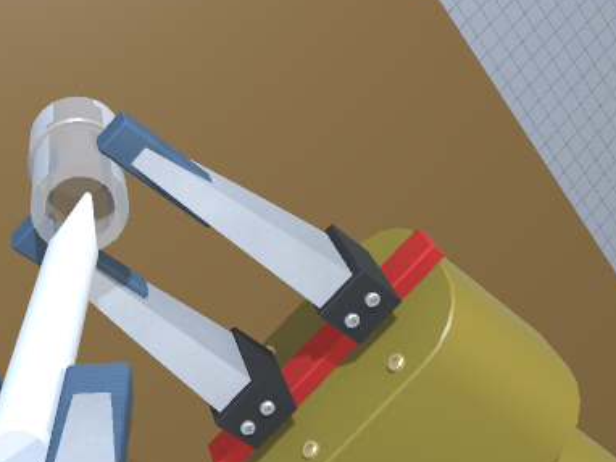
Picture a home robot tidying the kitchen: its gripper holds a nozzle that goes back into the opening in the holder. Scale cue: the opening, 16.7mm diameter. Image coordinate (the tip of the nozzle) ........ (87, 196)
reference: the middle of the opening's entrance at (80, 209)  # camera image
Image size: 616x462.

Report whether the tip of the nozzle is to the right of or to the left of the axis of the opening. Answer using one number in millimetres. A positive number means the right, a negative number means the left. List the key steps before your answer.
Tip at (87, 196), opening at (80, 209)
Gap along the axis ≈ 2.0 mm
Pushed straight in, it lands at (87, 193)
Its miss has a component of 8.2 px to the right
Scale that way ≈ 4.23 px/mm
Offset = 8.2 / 4.23 = 1.9 mm
Final answer: +1.9

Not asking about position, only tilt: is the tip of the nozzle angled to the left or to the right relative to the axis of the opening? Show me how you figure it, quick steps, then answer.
Tip at (87, 196)
50 mm back along its center line: (59, 301)
If it were straight, that would be at (94, 296)
The difference has a component of 35.3 px to the left
At about 5.32 px/mm, that's 35.3 / 5.32 = 6.6 mm
Its tail end leans asin(6.6 / 50) = 8° that way, so its tip points to the right
Final answer: right

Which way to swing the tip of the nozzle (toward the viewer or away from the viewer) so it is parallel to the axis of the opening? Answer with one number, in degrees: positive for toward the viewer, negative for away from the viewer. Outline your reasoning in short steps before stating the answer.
Tip at (87, 196)
50 mm back along its center line: (59, 301)
If it were straight, that would be at (94, 296)
The difference has a component of 3.0 px away from the viewer
At about 4.74 px/mm, that's 3.0 / 4.74 = 0.6 mm
Its tail end leans asin(0.6 / 50) = 1° that way, so its tip points toward the viewer
Final answer: -1

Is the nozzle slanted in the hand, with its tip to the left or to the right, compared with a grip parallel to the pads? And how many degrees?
0°

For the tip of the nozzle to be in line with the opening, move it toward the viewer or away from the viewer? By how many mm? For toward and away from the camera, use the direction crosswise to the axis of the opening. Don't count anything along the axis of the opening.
3.8 mm away

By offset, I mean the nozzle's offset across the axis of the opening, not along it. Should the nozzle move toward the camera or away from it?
away

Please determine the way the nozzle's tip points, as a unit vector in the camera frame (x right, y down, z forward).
[-0.02, -0.31, 0.95]

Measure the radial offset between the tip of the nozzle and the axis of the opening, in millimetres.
4.3
